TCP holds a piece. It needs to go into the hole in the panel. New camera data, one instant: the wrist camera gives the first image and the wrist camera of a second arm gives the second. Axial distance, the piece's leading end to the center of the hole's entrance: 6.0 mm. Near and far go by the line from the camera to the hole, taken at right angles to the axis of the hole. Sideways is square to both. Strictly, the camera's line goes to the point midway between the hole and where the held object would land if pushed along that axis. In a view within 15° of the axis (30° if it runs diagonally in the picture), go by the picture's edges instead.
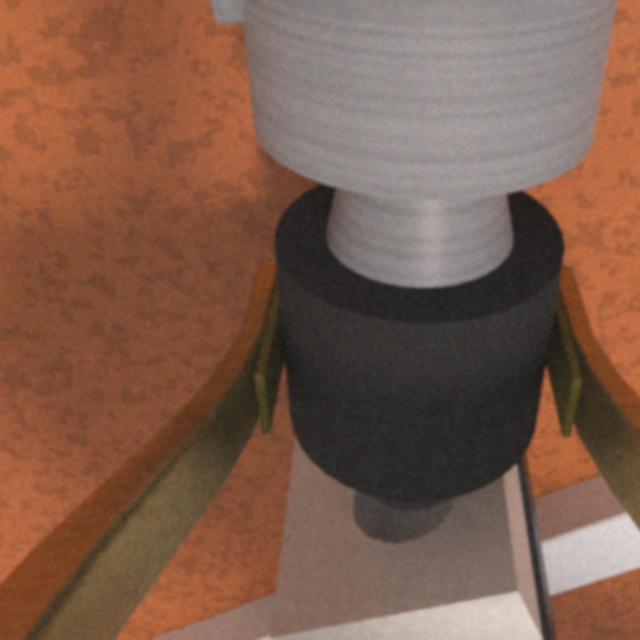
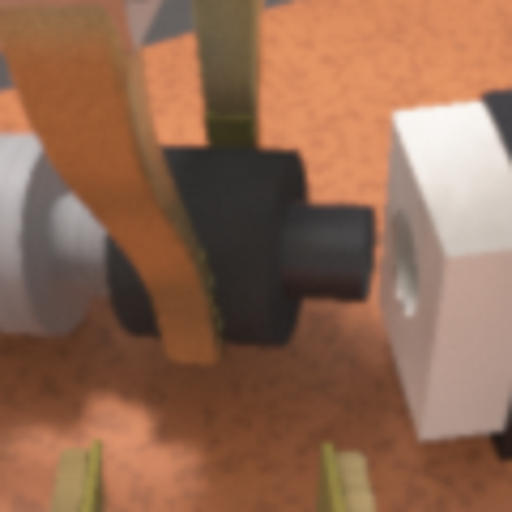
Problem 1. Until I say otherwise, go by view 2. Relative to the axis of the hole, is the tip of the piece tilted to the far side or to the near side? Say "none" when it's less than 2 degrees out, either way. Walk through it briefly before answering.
If it were straight, the piece would be seen about 79° from end-on
It's seen about 97° from end-on
Its back end leans 97 - 79 = 18° to the far side, so its tip points to the near side
Answer: Near side
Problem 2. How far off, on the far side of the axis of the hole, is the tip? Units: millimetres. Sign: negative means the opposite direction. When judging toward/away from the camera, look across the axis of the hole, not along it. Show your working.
View 2: tip at x=370, y=254, hole at x=404, y=262
View 1: tip at x=411, y=466, hole at x=404, y=488
Let g be the gap along the axis, d the offset away from view 2's camera, and s the offset downward in view 2
s ≈ -2.4 mm
In view 2 it looks 6.4 mm out along the axis: 0.98 g + 0.22 d = 6.4
In view 1 it looks 2.9 mm across the axis (right is positive): 0.95 d - 0.3 s = 2.9
Solving: g = 6.0 mm, d = 2.3 mm
Answer: 2.3
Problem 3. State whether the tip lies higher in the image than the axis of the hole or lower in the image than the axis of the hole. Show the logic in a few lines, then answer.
Tip at x=370, y=254, hole at x=404, y=262
Gap along the axis ≈ 6.0 mm
Pushed straight in, it lands at x=400, y=250
Its miss has a component of 12.5 px toward the top of the picture
Scale that way ≈ 5.21 px/mm
Offset = 12.5 / 5.21 = 2.4 mm
Answer: Higher
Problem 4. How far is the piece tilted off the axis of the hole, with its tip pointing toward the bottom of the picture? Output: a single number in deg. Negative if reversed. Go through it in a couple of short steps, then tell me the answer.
Tip at x=370, y=254
50 mm back along its center line: x=129, y=241
If it were straight, that would be at x=114, y=286
The difference has a component of 44.9 px toward the top of the picture
At about 5.05 px/mm, that's 44.9 / 5.05 = 8.9 mm
Its back end leans asin(8.9 / 50) = 10° that way, so its tip points toward the bottom of the picture
Answer: 10
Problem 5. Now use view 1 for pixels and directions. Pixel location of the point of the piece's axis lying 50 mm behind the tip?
x=420, y=215
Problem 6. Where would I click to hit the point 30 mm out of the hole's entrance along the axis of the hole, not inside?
x=340, y=380
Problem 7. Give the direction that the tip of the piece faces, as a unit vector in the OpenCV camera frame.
[-0.03, 0.83, 0.55]
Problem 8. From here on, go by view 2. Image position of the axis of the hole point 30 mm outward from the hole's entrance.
x=250, y=282
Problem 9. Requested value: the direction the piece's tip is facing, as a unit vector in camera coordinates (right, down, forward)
[0.96, 0.10, -0.26]
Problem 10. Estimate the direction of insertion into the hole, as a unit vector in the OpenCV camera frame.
[0.99, -0.13, 0.02]
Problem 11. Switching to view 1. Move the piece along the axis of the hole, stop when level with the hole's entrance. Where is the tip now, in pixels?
x=422, y=485
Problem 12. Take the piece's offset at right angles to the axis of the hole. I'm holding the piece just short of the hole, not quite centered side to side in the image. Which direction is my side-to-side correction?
Leftward.
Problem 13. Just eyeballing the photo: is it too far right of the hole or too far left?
It's too far right.
